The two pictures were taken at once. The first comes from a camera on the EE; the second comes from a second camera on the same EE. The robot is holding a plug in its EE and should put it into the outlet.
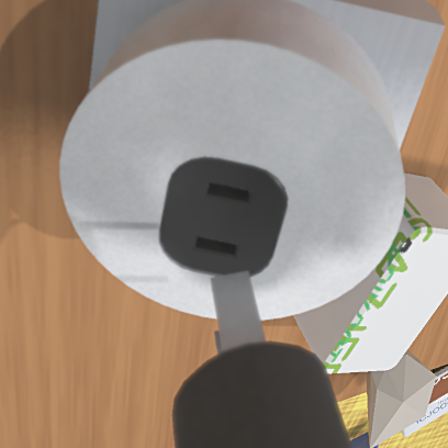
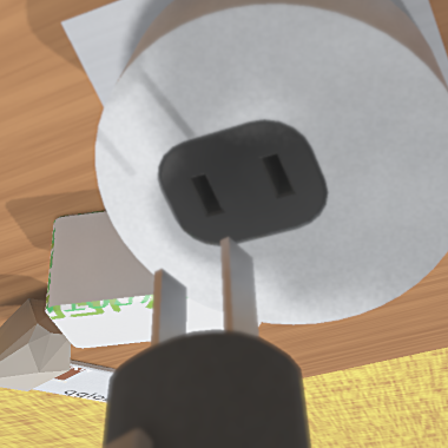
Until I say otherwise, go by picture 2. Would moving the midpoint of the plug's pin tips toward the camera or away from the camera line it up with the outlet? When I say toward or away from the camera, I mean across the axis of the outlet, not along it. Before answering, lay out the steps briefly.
Picture 2: tip at (203, 262), outlet at (241, 185)
Picture 1: tip at (230, 303), outlet at (221, 221)
Let g be the gap along the axis, d the offset away from picture 2's camera, and s the offset to the right in picture 2
s ≈ -4.0 mm
In picture 2 it looks 12.4 mm out along the axis: 0.57 g + 0.82 d + 0.02 s = 12.4
In picture 1 it looks 4.2 mm across the axis (right is positive): 0.85 d + 0.53 s = 4.2
Solving: g = 11.2 mm, d = 7.4 mm
Final answer: Toward
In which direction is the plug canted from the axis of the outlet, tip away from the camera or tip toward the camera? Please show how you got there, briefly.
If it were straight, the plug would be seen about 41° from end-on
It's seen about 55° from end-on
Its tail end leans 55 - 41 = 14° away from the camera, so its tip points toward the camera
Final answer: Toward
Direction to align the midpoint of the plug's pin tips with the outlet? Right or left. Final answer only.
Right
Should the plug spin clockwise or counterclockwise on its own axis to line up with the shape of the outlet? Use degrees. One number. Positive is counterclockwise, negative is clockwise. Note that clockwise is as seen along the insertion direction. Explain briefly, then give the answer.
Across its tip, its midline runs from (167, 279) to (240, 245)
Matched to the outlet, that would run from (161, 273) to (245, 251)
So it's rolled about 13° counterclockwise
Final answer: -13
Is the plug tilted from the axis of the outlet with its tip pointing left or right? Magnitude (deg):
Left, 10 degrees
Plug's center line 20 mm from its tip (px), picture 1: (253, 413)
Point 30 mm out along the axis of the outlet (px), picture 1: (193, 366)
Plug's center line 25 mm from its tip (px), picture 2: (205, 434)
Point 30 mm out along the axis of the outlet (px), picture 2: (222, 323)
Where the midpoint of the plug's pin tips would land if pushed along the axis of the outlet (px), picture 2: (211, 217)
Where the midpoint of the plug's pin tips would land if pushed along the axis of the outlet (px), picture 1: (238, 255)
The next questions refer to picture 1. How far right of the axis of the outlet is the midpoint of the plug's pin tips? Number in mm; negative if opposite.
4.0
